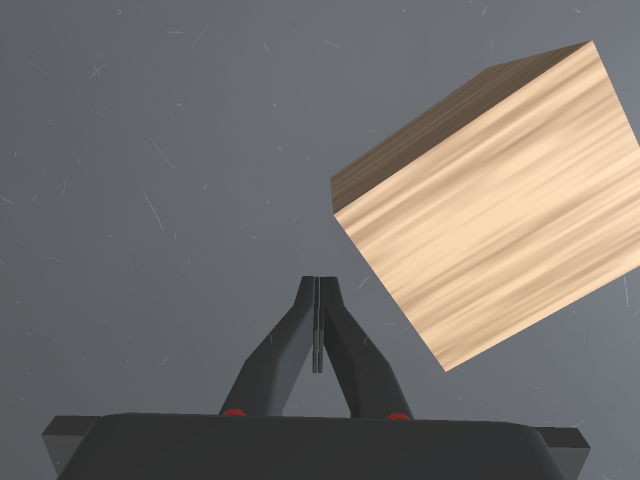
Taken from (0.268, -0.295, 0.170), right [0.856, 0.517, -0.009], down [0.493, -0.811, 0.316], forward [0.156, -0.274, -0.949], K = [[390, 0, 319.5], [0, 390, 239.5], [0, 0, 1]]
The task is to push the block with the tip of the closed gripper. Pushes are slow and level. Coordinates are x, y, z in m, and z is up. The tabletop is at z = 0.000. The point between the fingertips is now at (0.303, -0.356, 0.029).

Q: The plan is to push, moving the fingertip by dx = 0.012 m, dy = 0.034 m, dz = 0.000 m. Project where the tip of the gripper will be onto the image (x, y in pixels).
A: (392, 240)

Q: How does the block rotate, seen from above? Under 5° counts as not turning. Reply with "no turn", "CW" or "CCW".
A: no turn
